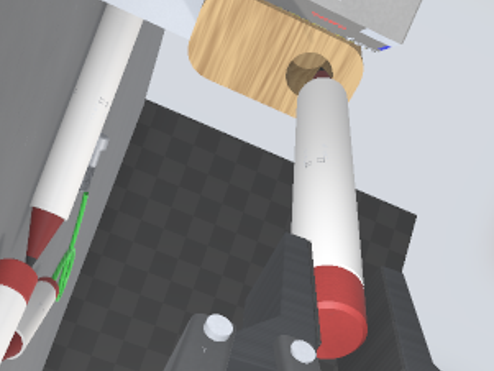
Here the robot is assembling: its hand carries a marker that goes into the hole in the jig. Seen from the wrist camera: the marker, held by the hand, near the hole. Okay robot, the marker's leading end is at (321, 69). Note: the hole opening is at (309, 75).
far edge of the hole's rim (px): (309, 98)
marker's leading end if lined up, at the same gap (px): (309, 79)
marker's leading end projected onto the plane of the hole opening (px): (321, 66)
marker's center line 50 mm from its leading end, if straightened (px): (322, 135)
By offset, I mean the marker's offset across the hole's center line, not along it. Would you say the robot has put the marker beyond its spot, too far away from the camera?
No
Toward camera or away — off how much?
3.4 mm toward the camera.
